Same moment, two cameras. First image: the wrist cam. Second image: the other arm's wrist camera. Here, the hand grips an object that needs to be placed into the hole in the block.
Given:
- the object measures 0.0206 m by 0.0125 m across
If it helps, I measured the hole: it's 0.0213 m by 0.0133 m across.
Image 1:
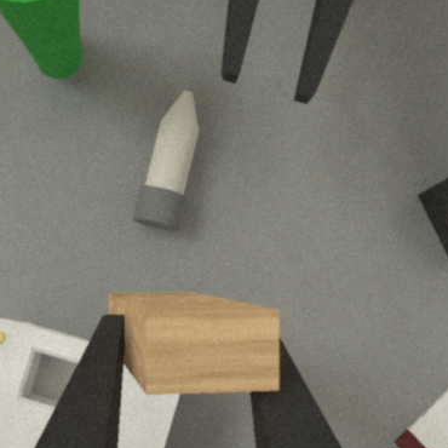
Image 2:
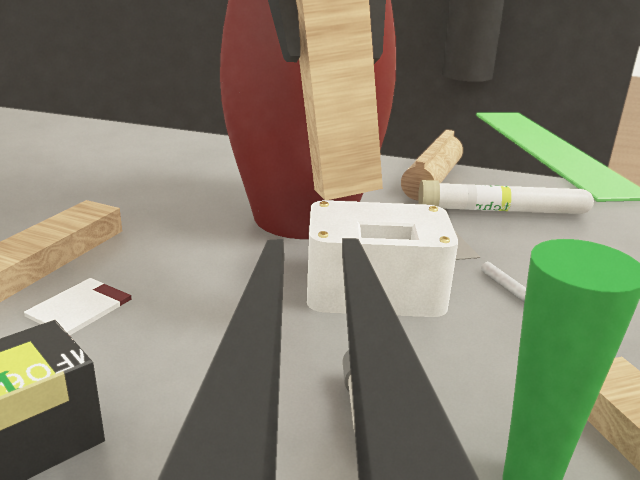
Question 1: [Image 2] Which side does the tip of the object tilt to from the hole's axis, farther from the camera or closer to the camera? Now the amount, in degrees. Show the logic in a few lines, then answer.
If it were straight, the object would be seen about 68° from end-on
It's seen about 71° from end-on
Its tail end leans 71 - 68 = 3° farther from the camera, so its tip points closer to the camera
Answer: 3° closer

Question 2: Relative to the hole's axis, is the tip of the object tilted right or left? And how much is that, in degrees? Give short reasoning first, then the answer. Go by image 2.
Tip at x=348, y=189
50 mm back along its center line: x=333, y=38
If it were straight, that would be at x=358, y=38
The difference has a component of 24.8 px left
At about 3.22 px/mm, that's 24.8 / 3.22 = 7.7 mm
Its tail end leans asin(7.7 / 50) = 9° that way, so its tip points right
Answer: 9° right

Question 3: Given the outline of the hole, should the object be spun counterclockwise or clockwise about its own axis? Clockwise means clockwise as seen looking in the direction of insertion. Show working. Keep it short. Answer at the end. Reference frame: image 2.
Across its tip, its midline runs from x=319, y=195 to x=376, y=183
Matched to the hole, that would run from x=318, y=192 to x=378, y=186
So it's rolled about 17° counterclockwise
Answer: Clockwise

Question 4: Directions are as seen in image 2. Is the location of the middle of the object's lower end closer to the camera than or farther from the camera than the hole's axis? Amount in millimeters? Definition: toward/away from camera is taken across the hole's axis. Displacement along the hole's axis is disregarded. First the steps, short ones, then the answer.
Tip at x=348, y=189, hole at x=387, y=230
Gap along the axis ≈ 26.1 mm
Pushed straight in, it lands at x=343, y=256
Its miss has a component of 29.5 px closer to the camera
Scale that way ≈ 1.17 px/mm
Offset = 29.5 / 1.17 = 25.2 mm
Answer: 25.2 mm closer

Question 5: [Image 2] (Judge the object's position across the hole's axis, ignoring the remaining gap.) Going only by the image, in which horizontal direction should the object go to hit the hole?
Rightward

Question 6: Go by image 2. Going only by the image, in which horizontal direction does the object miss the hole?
Leftward
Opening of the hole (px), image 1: x=65, y=385
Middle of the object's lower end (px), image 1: x=151, y=318
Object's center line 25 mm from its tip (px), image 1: x=165, y=325
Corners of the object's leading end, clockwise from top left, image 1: x=108, y=293, x=192, y=292, x=192, y=342, x=109, y=344
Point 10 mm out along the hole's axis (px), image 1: x=60, y=387
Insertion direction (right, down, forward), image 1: [-0.04, 0.03, 1.00]
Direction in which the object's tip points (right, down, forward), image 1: [-0.17, -0.06, 0.98]
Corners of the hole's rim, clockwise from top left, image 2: x=360, y=222, x=412, y=224, x=416, y=238, x=361, y=236
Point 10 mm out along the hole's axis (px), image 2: x=389, y=207
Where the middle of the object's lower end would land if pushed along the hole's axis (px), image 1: x=151, y=321
